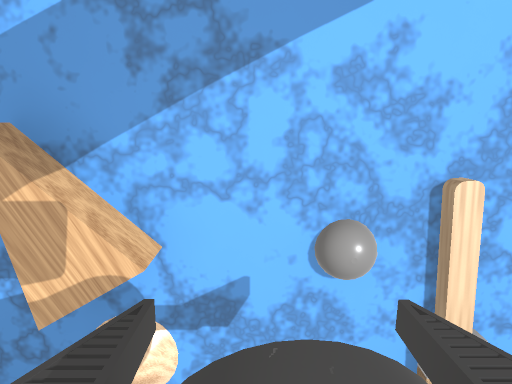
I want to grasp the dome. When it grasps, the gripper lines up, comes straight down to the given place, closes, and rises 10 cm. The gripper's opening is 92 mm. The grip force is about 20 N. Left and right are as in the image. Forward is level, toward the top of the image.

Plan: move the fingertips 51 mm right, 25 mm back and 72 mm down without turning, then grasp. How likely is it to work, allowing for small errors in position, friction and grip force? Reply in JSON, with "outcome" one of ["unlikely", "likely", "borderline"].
{"outcome": "unlikely"}
